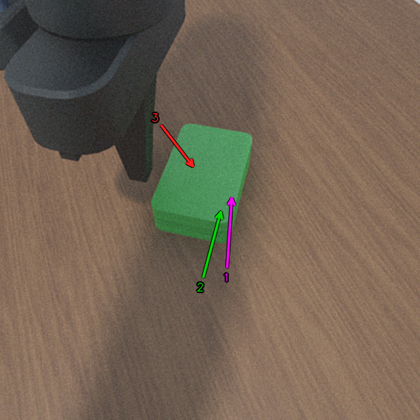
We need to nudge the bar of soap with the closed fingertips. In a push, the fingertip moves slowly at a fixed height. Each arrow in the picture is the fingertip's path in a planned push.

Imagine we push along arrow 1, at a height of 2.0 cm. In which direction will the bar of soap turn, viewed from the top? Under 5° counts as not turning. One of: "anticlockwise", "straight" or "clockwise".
anticlockwise
